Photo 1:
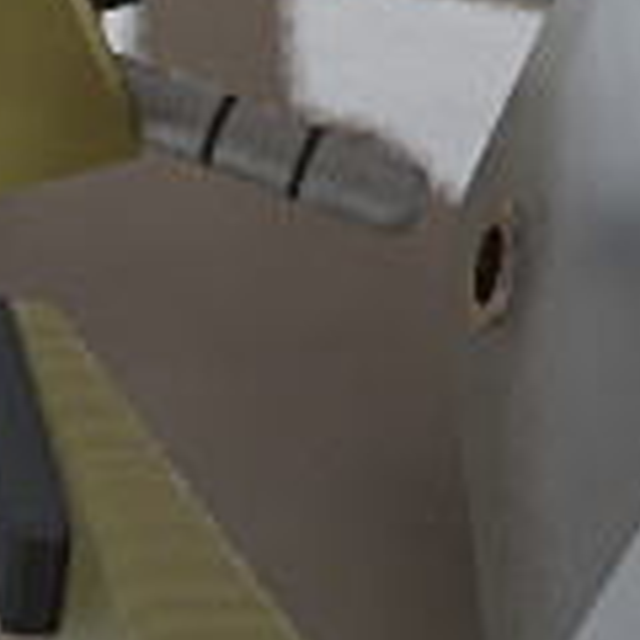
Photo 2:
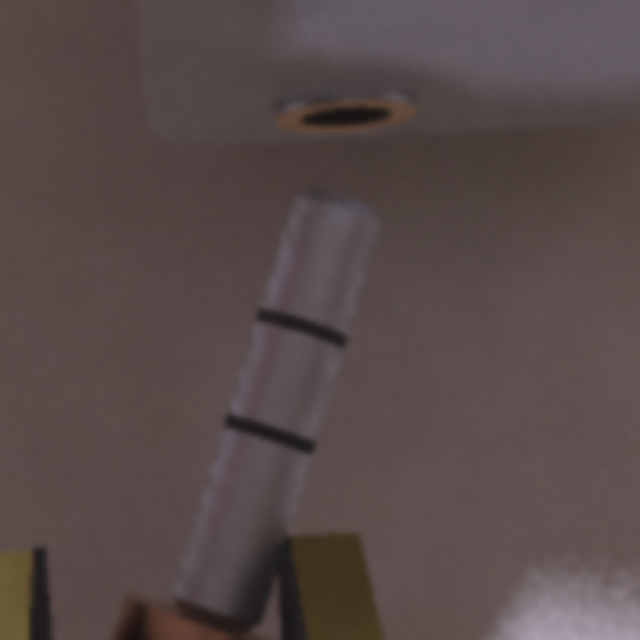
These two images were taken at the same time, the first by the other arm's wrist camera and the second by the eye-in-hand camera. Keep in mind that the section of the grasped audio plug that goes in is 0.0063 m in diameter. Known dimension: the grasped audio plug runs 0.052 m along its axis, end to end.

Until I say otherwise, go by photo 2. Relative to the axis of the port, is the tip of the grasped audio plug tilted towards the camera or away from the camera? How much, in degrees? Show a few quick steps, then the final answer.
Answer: If it were straight, the grasped audio plug would be seen about 80° from end-on
It's seen about 81° from end-on
Its back end leans 81 - 80 = 1° away from the camera, so its tip points towards the camera
Final answer: towards, 1°

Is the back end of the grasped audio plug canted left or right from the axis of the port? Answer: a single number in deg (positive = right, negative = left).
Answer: -22

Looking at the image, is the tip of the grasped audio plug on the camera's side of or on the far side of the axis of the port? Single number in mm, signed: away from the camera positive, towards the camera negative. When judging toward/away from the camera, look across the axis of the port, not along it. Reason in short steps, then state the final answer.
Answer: Photo 2: tip at (341, 199), port at (346, 116)
Photo 1: tip at (419, 206), port at (488, 265)
Let g be the gap along the axis, d the offset away from photo 2's camera, and s the offset to the right in photo 2
s ≈ -0.9 mm
In photo 2 it looks 5.8 mm out along the axis: 0.98 g + 0.22 d = 5.8
In photo 1 it looks -3.8 mm across the axis (down is positive): 0.82 d + 0.58 s = -3.8
Solving: g = 6.8 mm, d = -4.0 mm
Final answer: -4.0
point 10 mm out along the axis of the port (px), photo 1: (366, 244)
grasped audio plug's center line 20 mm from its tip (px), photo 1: (185, 118)
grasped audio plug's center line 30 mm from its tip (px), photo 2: (212, 622)
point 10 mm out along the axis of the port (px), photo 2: (358, 252)
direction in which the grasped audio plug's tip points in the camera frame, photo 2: [0.31, -0.93, 0.21]
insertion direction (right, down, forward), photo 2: [-0.06, -0.96, 0.28]
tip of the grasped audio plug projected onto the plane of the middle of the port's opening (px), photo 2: (332, 105)
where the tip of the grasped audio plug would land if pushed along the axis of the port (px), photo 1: (503, 220)
